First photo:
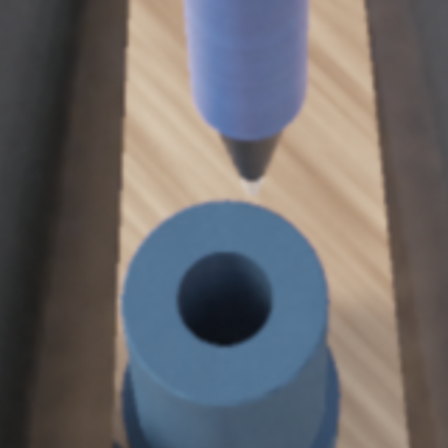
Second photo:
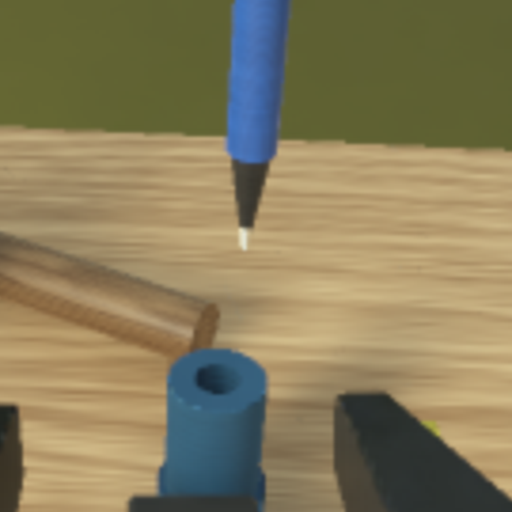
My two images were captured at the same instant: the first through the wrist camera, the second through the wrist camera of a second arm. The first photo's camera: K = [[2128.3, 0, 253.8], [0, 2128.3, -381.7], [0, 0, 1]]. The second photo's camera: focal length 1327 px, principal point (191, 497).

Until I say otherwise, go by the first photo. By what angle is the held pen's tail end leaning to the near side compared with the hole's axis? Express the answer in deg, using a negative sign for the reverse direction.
0.0
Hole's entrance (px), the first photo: (224, 298)
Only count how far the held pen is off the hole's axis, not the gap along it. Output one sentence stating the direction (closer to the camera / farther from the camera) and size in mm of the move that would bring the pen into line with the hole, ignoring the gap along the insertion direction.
Move it 2.5 mm farther from the camera.
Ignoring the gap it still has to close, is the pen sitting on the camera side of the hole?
Yes
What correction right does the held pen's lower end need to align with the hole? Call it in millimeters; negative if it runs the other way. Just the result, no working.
-3.5
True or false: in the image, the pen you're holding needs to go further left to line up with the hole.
True
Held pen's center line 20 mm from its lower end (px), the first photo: (250, 107)
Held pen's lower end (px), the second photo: (244, 248)
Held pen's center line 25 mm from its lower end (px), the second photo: (251, 147)
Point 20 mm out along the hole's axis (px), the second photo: (221, 311)
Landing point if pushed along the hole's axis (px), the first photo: (256, 318)
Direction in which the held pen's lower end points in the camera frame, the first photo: [0.01, 0.61, 0.79]
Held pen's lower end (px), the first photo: (252, 191)
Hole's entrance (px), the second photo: (217, 378)
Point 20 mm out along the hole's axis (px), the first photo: (220, 232)
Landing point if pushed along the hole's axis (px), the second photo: (235, 376)
